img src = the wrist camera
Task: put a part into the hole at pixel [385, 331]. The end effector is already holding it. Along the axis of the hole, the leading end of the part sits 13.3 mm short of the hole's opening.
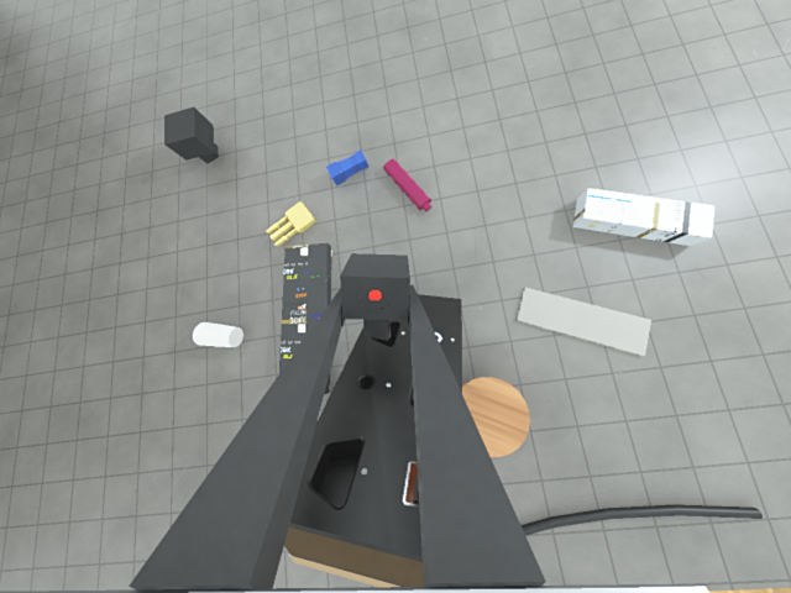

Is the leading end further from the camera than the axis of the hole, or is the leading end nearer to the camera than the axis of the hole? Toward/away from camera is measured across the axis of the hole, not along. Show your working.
Leading end at [377, 328], hole at [385, 331]
Gap along the axis ≈ 13.3 mm
Pushed straight in, it lands at [378, 346]
Its miss has a component of 14.6 px nearer to the camera
Scale that way ≈ 1.15 px/mm
Offset = 14.6 / 1.15 = 12.7 mm
Final answer: Nearer
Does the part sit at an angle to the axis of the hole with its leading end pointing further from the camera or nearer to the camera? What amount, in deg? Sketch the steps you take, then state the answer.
Leading end at [377, 328]
30 mm back along its center line: [377, 277]
If it were straight, that would be at [375, 280]
The difference has a component of 3.3 px further from the camera
At about 1.0 px/mm, that's 3.3 / 1.0 = 3.3 mm
Its tail end leans asin(3.3 / 30) = 6° that way, so its leading end points nearer to the camera
Final answer: 6° nearer
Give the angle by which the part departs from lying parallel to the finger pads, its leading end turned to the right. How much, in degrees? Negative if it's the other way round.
-2
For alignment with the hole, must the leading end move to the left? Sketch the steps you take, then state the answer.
Leading end at [377, 328], hole at [385, 331]
Gap along the axis ≈ 13.3 mm
Pushed straight in, it lands at [378, 346]
Its miss has a component of 7.2 px to the left
Scale that way ≈ 1.7 px/mm
Offset = 7.2 / 1.7 = 4.2 mm
Final answer: No
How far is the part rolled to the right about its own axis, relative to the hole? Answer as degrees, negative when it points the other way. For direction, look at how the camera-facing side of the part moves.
11
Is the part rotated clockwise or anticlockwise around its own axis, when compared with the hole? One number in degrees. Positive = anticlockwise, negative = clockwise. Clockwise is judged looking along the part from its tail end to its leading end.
11
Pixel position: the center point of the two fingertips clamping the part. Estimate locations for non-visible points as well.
[378, 290]
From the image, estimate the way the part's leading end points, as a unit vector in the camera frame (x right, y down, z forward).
[-0.04, 0.90, 0.44]
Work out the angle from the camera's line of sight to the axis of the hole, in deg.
50
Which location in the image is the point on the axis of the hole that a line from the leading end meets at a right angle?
[384, 313]
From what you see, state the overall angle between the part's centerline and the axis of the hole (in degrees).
7
